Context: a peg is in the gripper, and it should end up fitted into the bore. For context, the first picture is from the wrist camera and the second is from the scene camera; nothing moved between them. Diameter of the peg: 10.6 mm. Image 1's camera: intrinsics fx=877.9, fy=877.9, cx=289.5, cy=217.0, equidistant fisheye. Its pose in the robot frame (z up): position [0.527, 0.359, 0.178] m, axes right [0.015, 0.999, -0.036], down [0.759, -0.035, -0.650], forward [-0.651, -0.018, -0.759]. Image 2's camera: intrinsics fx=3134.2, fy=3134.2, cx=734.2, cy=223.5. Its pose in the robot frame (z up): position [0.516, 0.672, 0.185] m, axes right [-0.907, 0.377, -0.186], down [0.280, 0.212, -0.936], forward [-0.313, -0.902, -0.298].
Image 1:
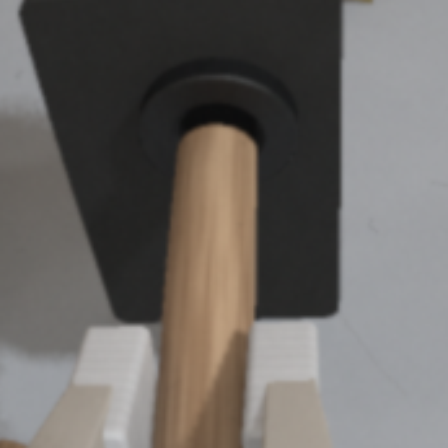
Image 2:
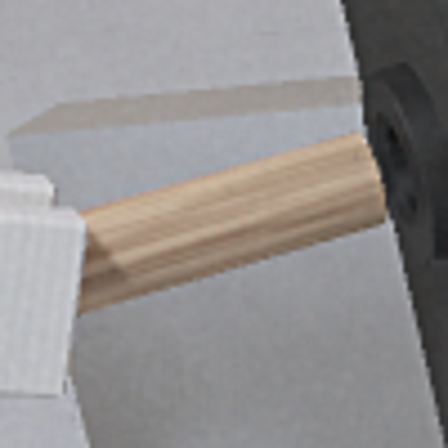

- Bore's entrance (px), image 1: (217,138)
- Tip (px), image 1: (217,154)
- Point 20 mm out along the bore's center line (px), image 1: (210,252)
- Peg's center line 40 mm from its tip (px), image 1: (203,421)
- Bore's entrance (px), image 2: (395,169)
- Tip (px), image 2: (369,177)
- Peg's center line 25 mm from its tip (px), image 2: (148,242)
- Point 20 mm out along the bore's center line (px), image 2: (220,221)
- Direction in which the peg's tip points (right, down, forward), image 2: [0.91, -0.28, 0.31]
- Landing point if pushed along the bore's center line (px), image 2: (395,170)
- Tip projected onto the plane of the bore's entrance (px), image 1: (218,138)
